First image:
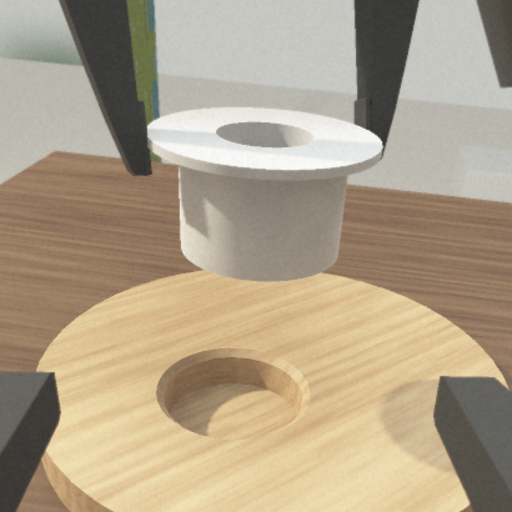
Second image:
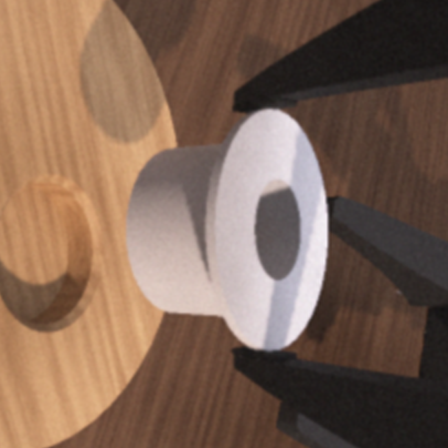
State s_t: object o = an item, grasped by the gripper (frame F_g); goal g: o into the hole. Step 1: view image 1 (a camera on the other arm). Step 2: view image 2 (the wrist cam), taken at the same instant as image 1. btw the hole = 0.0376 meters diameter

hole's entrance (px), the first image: (234, 389)
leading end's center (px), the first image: (260, 246)
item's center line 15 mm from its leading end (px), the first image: (263, 183)
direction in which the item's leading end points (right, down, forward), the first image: [-0.06, 0.82, 0.57]
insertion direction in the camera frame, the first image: [-0.06, 0.81, 0.58]
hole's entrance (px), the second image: (51, 253)
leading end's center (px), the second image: (177, 230)
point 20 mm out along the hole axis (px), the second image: (111, 254)
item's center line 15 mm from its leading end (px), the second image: (234, 230)
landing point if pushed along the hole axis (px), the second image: (48, 230)
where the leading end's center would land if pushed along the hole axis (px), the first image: (253, 383)

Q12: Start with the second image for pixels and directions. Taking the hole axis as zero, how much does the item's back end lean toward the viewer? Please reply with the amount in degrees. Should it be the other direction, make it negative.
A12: 1

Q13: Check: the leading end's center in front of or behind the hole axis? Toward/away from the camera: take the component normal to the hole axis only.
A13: in front

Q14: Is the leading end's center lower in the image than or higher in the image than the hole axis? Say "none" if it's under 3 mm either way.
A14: higher

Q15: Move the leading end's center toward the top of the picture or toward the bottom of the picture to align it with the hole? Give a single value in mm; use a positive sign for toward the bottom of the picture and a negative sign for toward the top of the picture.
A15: 5.9

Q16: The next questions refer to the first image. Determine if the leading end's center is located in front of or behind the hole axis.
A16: behind

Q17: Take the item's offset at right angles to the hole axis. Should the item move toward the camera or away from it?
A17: toward
